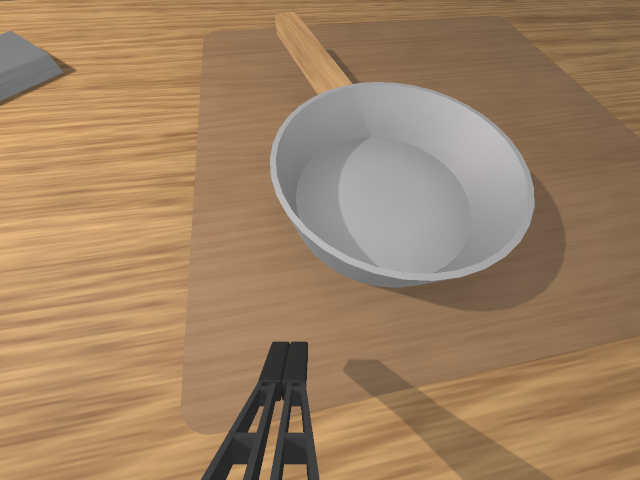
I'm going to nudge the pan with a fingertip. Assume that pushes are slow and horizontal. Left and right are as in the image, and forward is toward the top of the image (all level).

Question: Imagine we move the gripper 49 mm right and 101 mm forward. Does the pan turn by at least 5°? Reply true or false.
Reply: false

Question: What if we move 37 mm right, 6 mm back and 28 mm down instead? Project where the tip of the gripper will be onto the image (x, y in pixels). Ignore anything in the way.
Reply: (363, 364)

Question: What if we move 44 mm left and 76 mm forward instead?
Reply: (220, 204)
